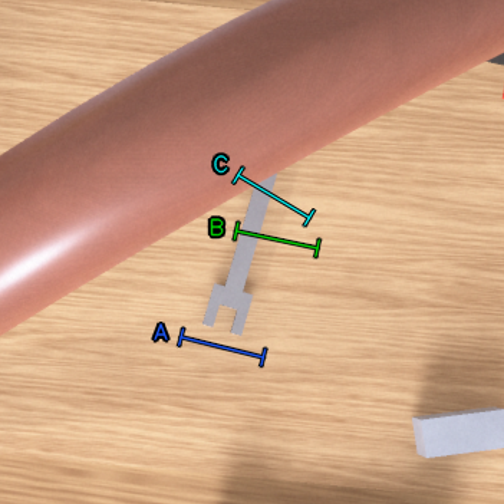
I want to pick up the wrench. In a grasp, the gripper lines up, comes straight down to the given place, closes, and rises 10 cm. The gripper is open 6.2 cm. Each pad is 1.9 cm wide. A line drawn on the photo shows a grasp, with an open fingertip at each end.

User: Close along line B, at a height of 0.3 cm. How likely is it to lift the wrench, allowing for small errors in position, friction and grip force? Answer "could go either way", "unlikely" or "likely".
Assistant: likely
